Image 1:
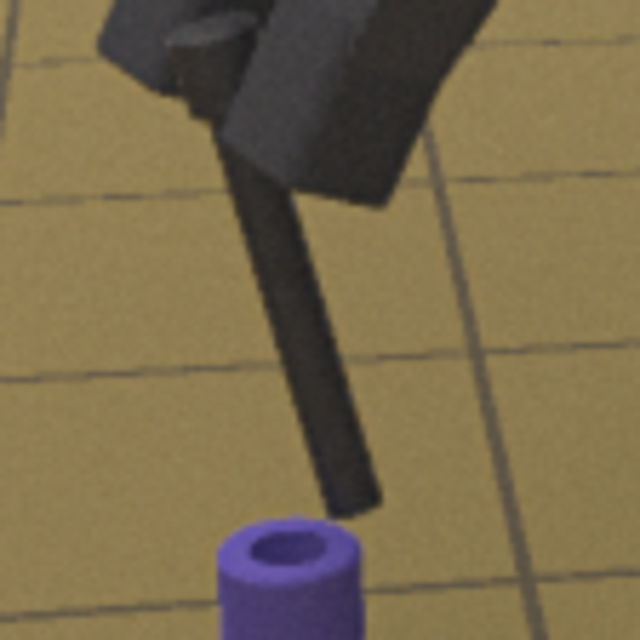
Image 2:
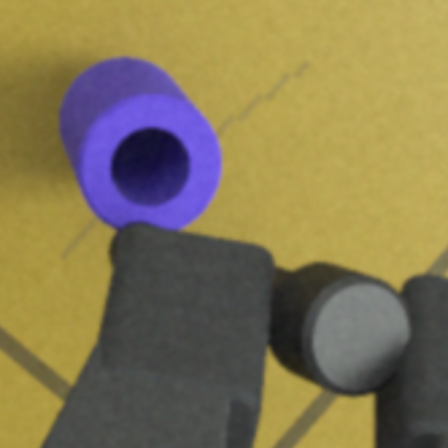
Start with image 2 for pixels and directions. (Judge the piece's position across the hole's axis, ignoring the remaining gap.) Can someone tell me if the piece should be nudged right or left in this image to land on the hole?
It should be nudged right.
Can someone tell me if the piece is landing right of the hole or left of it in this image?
It's landing left of it.
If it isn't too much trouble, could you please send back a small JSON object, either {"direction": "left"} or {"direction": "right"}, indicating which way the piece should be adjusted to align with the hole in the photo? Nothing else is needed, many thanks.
{"direction": "right"}
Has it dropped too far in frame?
Yes
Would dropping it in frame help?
No
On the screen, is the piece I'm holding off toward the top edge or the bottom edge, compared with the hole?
bottom
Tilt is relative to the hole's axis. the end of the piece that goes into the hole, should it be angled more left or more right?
right
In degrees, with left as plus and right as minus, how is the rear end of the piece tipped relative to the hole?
-12°
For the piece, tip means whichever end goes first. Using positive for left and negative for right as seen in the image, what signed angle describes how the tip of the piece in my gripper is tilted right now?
12°
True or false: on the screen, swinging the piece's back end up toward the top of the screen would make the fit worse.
True
